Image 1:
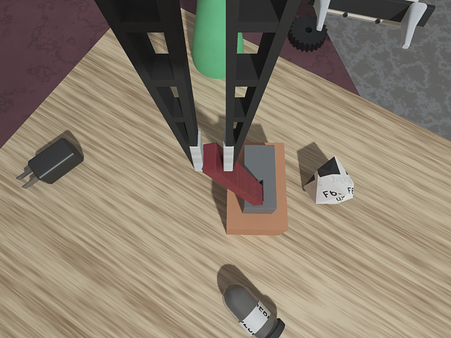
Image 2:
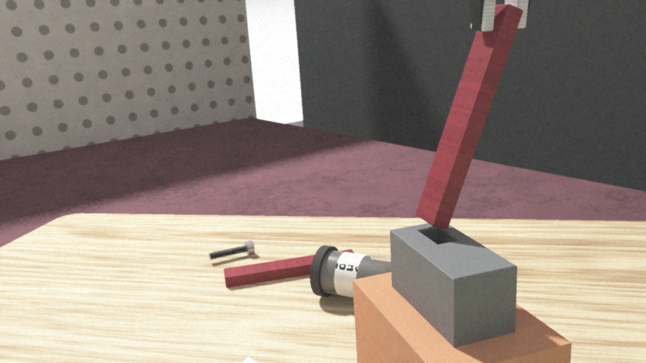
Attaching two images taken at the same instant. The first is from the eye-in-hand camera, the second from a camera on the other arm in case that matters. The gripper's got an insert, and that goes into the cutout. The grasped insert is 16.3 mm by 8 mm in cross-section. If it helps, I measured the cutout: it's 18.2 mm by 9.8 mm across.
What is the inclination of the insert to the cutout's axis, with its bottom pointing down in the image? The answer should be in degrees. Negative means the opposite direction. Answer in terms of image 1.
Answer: 1
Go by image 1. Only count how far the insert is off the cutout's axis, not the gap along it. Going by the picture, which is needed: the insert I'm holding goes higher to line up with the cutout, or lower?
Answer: higher
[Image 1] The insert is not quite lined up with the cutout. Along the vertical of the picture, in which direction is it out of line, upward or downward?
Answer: Downward
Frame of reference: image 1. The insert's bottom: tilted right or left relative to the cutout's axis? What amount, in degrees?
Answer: right, 21°
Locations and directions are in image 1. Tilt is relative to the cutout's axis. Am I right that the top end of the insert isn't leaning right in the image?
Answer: Yes
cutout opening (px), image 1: [257, 189]
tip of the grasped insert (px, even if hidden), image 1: [258, 195]
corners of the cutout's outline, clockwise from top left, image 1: [251, 179], [262, 179], [263, 200], [251, 200]
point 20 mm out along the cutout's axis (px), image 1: [259, 183]
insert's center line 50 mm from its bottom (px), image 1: [238, 180]
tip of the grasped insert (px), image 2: [430, 222]
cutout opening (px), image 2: [438, 234]
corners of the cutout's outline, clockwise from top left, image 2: [418, 230], [437, 226], [458, 239], [438, 243]
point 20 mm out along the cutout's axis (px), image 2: [437, 191]
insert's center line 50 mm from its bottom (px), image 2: [467, 115]
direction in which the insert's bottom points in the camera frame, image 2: [-0.29, 0.94, 0.16]
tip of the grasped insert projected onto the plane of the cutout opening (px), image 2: [431, 230]
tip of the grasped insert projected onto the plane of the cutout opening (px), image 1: [257, 196]
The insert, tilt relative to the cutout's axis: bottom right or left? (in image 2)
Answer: left
